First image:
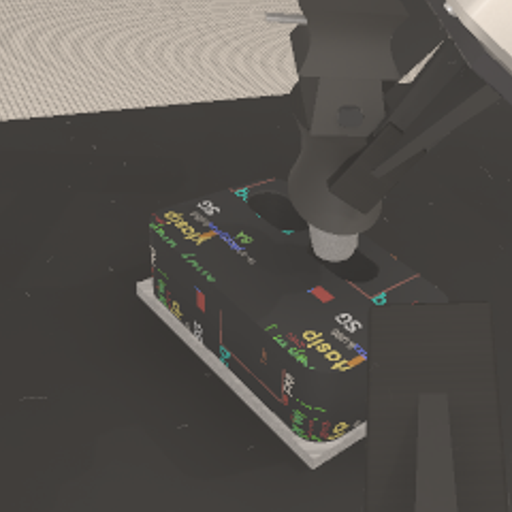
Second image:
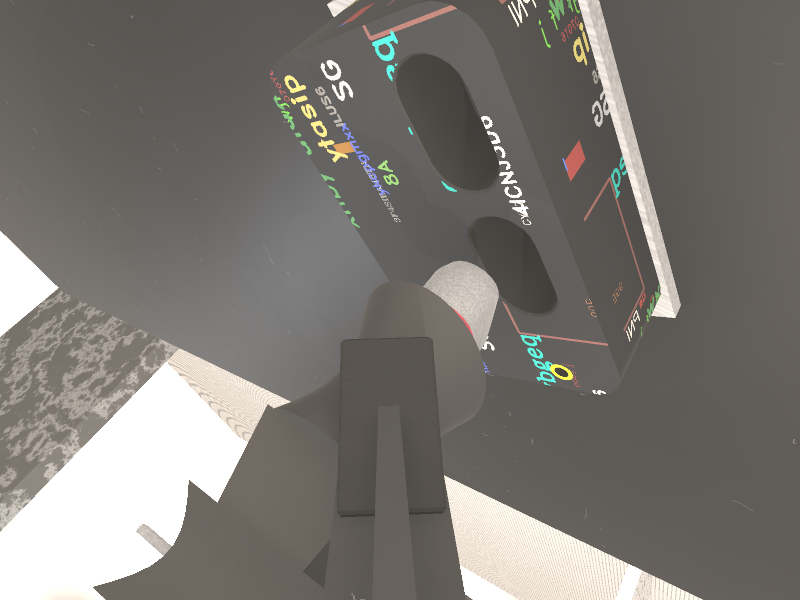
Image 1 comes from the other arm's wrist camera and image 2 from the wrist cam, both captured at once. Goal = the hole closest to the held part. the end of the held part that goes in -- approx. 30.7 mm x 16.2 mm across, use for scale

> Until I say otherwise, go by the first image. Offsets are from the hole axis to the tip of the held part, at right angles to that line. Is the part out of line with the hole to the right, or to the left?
left
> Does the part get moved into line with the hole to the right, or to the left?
right
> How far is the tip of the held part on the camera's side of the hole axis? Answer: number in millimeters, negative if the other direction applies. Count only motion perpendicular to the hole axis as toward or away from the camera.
4.8
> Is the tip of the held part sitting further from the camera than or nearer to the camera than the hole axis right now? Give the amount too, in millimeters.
Nearer, 4.8 mm
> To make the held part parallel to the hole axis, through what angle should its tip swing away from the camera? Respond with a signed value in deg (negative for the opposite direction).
0
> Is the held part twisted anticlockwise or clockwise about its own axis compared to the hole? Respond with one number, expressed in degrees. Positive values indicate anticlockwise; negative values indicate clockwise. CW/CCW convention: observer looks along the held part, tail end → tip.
-33
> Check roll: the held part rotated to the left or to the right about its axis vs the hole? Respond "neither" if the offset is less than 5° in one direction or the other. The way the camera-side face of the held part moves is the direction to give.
Left
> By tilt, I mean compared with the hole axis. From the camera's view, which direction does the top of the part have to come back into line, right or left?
Right
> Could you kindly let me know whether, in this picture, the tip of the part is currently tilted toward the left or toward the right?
The tip is tilted toward the right.
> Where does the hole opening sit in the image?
(342, 258)
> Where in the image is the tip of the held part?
(331, 240)
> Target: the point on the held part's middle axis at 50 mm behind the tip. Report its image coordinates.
(339, 115)
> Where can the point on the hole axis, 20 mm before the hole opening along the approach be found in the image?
(348, 214)
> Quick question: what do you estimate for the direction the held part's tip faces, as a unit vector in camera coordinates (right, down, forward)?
[-0.14, 0.81, 0.56]
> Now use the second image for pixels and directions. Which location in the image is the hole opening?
(512, 269)
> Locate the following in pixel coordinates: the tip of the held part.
(469, 298)
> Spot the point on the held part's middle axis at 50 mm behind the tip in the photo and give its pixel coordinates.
(344, 465)
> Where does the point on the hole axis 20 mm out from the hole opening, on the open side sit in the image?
(474, 328)
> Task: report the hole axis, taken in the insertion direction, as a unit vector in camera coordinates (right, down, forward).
[0.54, -0.70, 0.47]
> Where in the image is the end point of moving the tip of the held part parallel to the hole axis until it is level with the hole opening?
(489, 268)
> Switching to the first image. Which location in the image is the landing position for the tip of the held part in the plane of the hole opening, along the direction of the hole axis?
(329, 263)
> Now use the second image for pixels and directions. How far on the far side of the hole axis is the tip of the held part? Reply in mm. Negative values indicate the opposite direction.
4.9
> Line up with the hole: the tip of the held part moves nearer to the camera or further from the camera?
Nearer
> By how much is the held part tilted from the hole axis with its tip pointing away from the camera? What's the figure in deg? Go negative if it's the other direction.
0
